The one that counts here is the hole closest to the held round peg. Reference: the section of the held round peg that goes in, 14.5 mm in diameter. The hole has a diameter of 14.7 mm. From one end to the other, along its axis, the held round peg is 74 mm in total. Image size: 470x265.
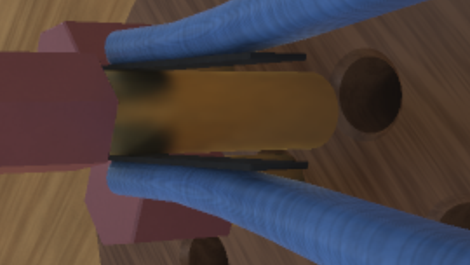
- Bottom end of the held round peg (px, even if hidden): [317, 110]
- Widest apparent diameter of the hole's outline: 77 px
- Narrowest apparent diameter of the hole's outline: 62 px
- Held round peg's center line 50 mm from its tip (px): [90, 113]
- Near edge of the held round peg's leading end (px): [338, 110]
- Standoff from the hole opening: 8.2 mm
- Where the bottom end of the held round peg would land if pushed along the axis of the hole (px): [348, 109]
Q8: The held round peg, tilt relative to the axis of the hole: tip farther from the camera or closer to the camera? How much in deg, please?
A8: Closer, 1°
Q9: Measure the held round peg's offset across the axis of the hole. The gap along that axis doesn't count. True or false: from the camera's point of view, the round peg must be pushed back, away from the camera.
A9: False
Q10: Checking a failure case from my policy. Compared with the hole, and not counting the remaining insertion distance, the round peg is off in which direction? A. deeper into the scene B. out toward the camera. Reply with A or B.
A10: A
